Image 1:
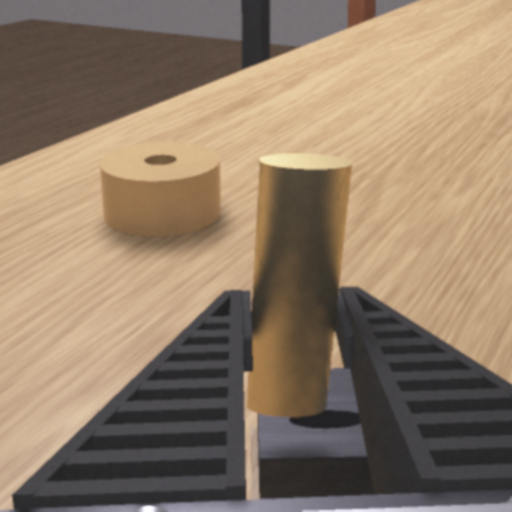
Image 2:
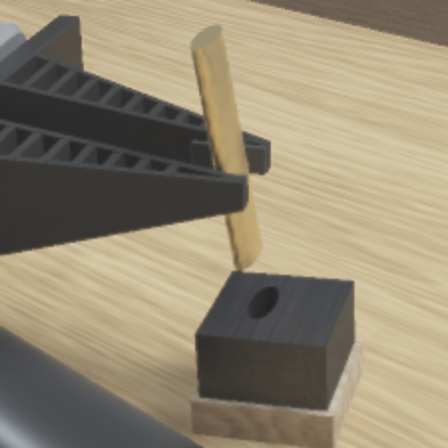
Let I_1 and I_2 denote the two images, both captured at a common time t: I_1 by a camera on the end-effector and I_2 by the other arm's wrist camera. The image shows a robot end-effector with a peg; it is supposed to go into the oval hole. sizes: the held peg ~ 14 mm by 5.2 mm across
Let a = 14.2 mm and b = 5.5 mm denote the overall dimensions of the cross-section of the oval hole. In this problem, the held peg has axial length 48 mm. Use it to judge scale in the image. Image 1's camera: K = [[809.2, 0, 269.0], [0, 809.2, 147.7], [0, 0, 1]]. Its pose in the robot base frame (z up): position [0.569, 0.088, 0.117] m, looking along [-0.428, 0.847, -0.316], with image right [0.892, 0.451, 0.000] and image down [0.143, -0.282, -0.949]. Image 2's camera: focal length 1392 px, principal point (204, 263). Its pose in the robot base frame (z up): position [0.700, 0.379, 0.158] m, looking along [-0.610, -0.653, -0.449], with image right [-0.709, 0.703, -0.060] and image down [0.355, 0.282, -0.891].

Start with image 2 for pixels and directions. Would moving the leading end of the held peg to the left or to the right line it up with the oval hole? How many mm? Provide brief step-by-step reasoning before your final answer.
Leading end at (248, 254), oval hole at (263, 302)
Gap along the axis ≈ 6.6 mm
Pushed straight in, it lands at (249, 282)
Its miss has a component of 13.0 px to the left
Scale that way ≈ 4.85 px/mm
Offset = 13.0 / 4.85 = 2.7 mm
Final answer: 2.7 mm right

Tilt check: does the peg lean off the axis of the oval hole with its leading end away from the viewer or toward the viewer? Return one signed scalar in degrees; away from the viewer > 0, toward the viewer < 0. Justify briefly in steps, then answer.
Leading end at (248, 254)
30 mm back along its center line: (222, 121)
If it were straight, that would be at (241, 118)
The difference has a component of 0.8 px toward the viewer
At about 1.82 px/mm, that's 0.8 / 1.82 = 0.4 mm
Its top leans asin(0.4 / 30) = 1° that way, so its leading end points away from the viewer
Final answer: 1

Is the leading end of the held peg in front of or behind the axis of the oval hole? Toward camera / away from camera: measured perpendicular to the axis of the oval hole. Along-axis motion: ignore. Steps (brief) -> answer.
Image 2: leading end at (248, 254), oval hole at (263, 302)
Image 1: leading end at (286, 406), oval hole at (327, 419)
Let g be the gap along the axis, d the offset away from image 2's camera, and s the offset to the right in image 2
s ≈ -2.7 mm
In image 2 it looks 10.1 mm out along the axis: 0.88 g + 0.48 d = 10.1
In image 1 it looks -7.2 mm across the axis (right is positive): -0.92 d - 0.39 s = -7.2
Solving: g = 6.6 mm, d = 9.0 mm
Final answer: Behind

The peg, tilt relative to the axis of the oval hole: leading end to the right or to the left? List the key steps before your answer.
Leading end at (248, 254)
30 mm back along its center line: (222, 121)
If it were straight, that would be at (241, 118)
The difference has a component of 19.0 px to the left
At about 5.07 px/mm, that's 19.0 / 5.07 = 3.7 mm
Its top leans asin(3.7 / 30) = 7° that way, so its leading end points to the right
Final answer: Right

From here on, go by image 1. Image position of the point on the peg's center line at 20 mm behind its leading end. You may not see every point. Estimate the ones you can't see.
(294, 312)

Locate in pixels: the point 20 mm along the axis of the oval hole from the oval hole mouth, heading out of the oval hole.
(330, 323)

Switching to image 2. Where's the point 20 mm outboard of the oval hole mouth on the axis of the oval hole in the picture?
(259, 213)

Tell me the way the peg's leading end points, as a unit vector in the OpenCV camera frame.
[0.18, 0.87, 0.45]

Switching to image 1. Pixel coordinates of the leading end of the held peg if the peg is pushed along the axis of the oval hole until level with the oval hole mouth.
(286, 438)
